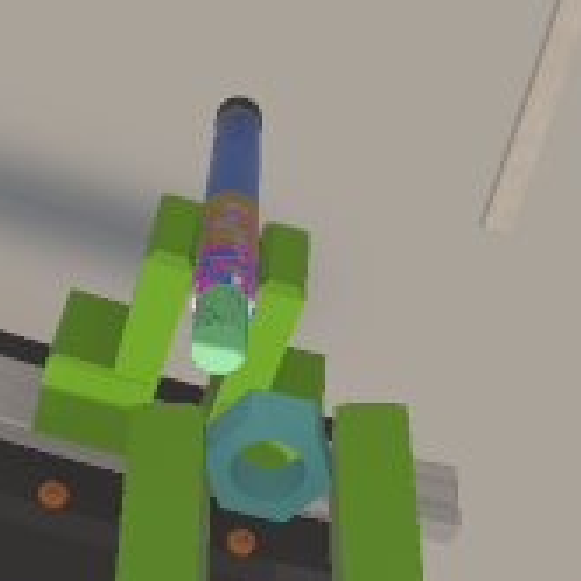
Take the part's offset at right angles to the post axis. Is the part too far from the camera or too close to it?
Too close to the camera, by 1.8 mm.

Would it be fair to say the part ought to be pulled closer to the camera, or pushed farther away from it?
pushed

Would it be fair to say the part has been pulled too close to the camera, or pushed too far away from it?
pulled

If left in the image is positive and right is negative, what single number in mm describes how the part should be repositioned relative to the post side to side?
+6.7 mm
